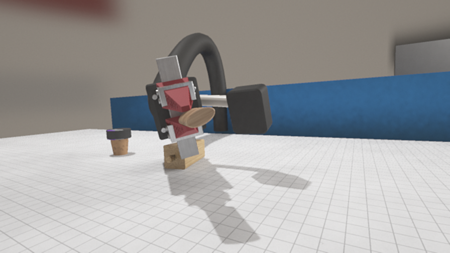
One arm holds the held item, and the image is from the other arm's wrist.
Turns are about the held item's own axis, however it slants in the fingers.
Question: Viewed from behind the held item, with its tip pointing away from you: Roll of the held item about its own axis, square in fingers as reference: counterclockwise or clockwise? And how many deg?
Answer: clockwise, 14.6°
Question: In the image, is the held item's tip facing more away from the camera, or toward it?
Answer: toward
